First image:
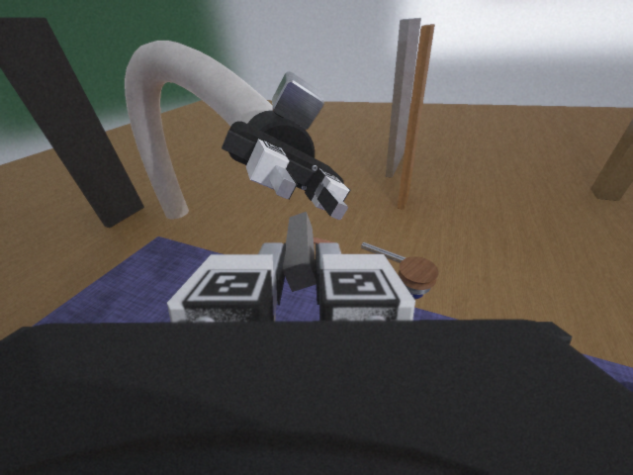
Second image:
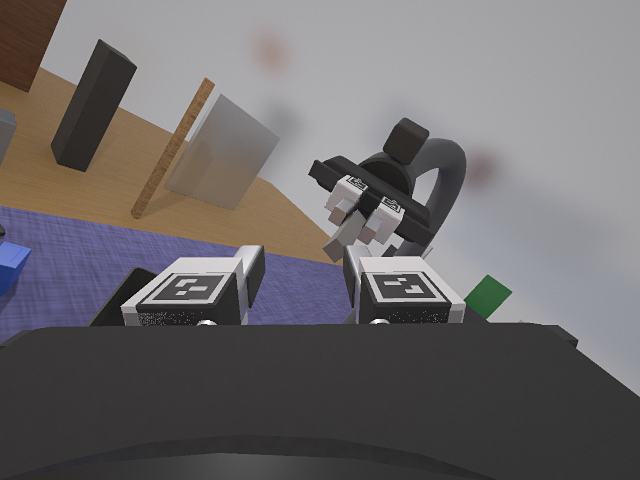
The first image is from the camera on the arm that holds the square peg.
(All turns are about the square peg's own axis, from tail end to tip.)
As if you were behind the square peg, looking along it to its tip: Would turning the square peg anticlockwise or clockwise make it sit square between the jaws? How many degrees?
19.2 degrees clockwise
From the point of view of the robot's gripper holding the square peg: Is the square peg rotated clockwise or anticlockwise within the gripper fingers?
Anticlockwise
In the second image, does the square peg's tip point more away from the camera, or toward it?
Toward
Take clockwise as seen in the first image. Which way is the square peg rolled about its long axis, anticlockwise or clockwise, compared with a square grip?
Anticlockwise
